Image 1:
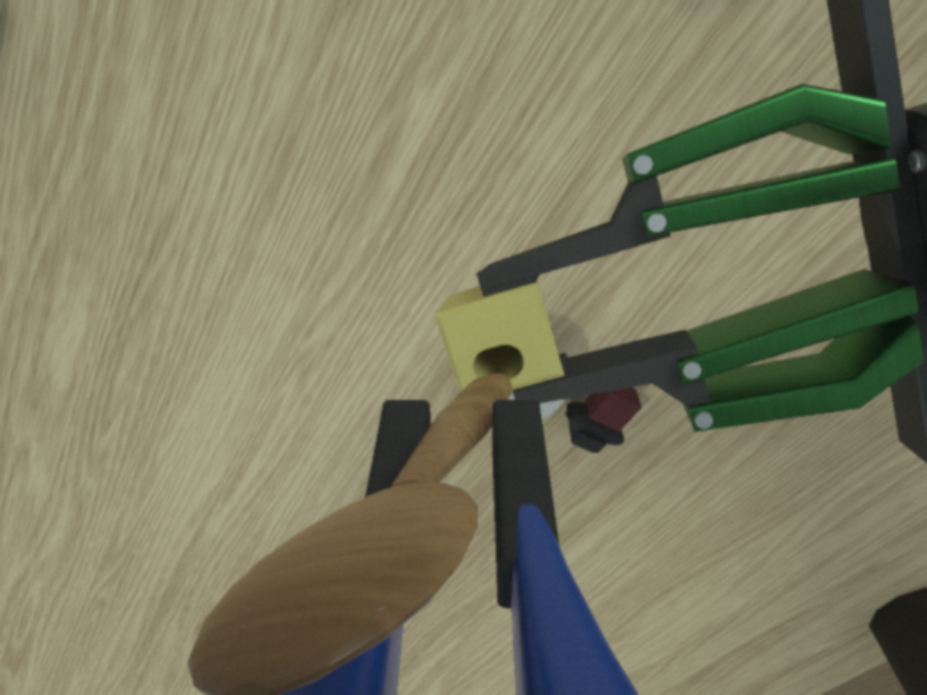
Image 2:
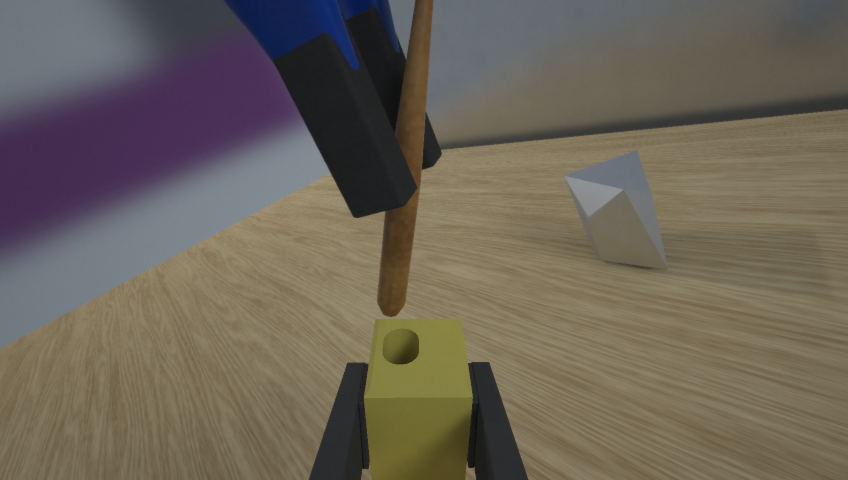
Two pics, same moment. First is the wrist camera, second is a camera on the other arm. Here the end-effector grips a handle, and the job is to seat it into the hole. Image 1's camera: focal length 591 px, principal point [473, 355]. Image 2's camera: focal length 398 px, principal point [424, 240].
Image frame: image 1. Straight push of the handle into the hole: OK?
No. Swing the handle's back end 7° right and 4° away from the camera, pivoting on its leading end. Move the handle 3.5 mm toward the camera. Then guide it straight in.
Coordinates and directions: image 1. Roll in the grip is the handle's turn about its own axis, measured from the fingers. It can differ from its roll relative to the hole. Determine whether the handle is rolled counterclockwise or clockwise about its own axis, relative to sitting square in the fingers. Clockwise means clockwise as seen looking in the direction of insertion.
Counterclockwise
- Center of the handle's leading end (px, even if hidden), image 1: [492, 386]
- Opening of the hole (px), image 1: [498, 364]
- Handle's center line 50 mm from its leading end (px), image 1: [449, 439]
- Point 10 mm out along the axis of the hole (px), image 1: [497, 373]
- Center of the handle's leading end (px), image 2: [390, 309]
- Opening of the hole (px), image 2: [401, 345]
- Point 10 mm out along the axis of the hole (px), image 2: [400, 318]
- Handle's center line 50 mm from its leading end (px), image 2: [410, 126]
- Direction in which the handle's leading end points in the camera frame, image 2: [-0.13, 0.91, 0.39]
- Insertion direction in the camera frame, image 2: [-0.01, 0.88, 0.47]
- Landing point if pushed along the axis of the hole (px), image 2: [391, 340]
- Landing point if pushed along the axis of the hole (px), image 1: [494, 375]
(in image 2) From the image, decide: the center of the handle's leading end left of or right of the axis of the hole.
Left
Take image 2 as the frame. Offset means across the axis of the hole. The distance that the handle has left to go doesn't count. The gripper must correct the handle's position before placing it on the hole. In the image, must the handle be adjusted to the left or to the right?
To the right
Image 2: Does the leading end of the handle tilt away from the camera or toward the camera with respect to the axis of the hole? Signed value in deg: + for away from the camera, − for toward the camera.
-4
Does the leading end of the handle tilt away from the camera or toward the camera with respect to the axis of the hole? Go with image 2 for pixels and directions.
Toward
